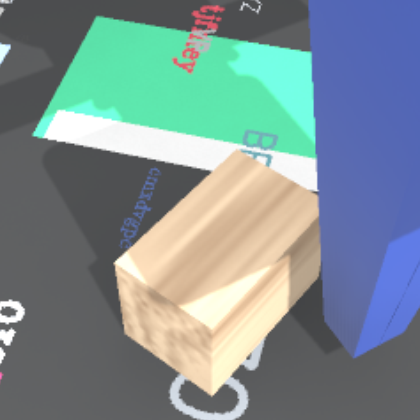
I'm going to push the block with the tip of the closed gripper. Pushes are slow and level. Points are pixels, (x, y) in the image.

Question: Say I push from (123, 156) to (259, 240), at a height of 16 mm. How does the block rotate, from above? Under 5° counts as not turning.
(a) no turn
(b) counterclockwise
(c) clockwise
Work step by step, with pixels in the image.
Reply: In the image, it goes mostly right.
The center of mass is at (224, 270). Projected to the push's height, it's at (224, 258).
The push's line passes above the center of mass.
Pushing right, above the center of mass, turns it clockwise.
Answer: c
